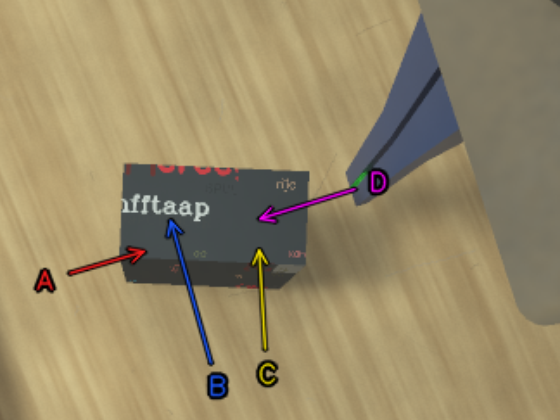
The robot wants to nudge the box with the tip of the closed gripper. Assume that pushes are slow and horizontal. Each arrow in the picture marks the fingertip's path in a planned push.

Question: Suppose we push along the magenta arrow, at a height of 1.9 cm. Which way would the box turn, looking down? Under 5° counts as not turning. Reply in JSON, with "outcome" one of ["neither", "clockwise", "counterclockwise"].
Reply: {"outcome": "neither"}
